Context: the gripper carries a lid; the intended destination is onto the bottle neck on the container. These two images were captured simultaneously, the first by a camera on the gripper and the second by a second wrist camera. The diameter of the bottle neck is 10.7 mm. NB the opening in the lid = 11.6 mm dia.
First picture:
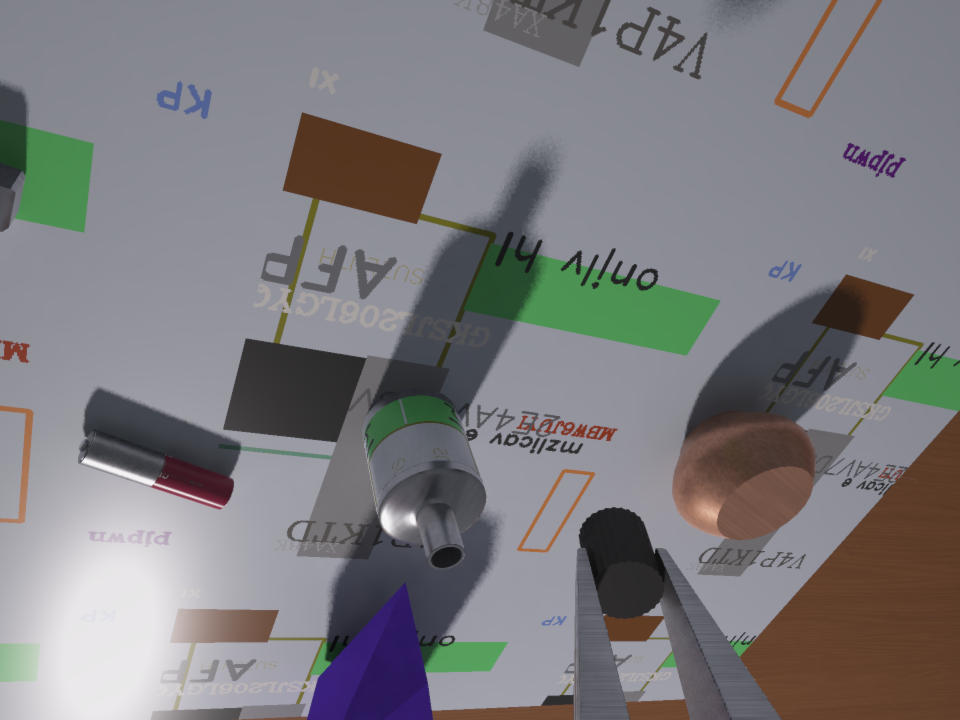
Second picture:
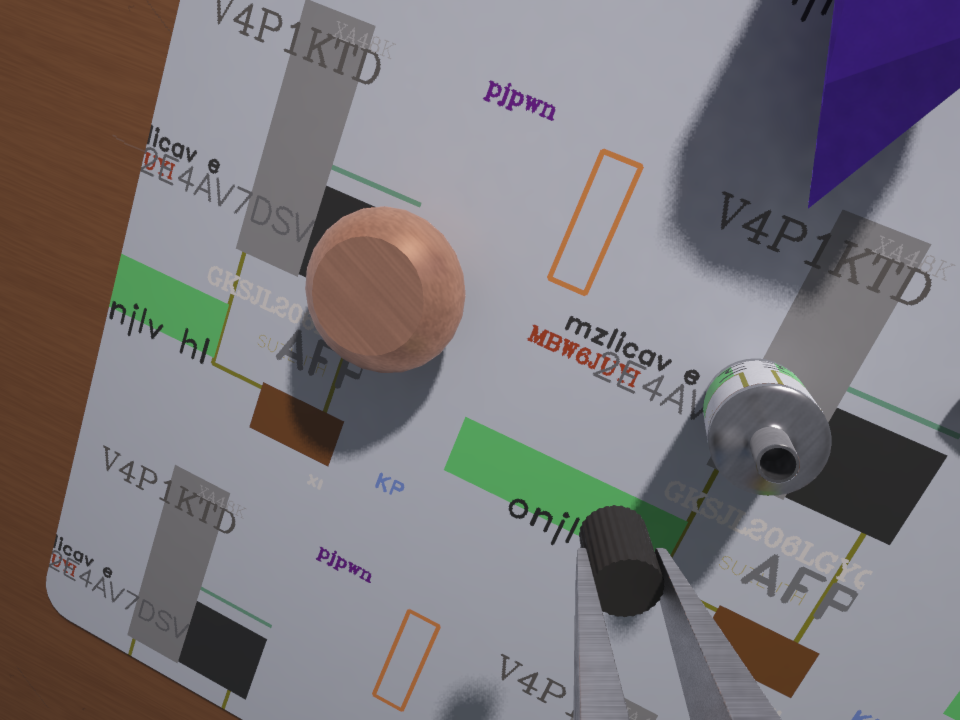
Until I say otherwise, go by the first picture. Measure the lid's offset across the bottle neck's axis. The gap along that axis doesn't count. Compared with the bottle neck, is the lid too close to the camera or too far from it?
Too close
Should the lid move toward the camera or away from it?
away
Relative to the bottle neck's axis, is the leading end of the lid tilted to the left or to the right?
right
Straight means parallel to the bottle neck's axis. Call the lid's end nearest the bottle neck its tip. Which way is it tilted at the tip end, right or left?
right
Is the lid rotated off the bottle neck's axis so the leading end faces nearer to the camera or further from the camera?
further
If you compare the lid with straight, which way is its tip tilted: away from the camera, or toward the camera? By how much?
Away from the camera, 15.9 degrees
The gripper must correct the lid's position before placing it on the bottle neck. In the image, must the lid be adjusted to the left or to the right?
To the left
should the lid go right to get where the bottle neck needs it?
no
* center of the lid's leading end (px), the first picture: [612, 534]
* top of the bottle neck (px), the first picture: [446, 557]
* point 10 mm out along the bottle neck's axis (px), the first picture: [454, 587]
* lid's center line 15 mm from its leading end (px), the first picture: [622, 575]
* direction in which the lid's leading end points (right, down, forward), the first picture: [0.00, -0.42, 0.91]
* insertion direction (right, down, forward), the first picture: [-0.25, -0.58, 0.77]
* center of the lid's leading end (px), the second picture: [612, 532]
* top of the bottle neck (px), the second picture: [777, 464]
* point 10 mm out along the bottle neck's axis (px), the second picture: [783, 478]
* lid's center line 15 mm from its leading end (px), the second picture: [623, 573]
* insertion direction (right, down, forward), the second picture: [0.25, -0.21, 0.95]
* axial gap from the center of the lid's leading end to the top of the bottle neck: 16.2 mm
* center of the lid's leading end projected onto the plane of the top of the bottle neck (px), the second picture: [616, 507]
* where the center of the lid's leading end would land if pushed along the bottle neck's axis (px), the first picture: [589, 489]
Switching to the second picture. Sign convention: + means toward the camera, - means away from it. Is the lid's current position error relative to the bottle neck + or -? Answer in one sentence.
The error is -.
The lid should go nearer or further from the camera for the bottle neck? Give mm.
Nearer, 10.8 mm.
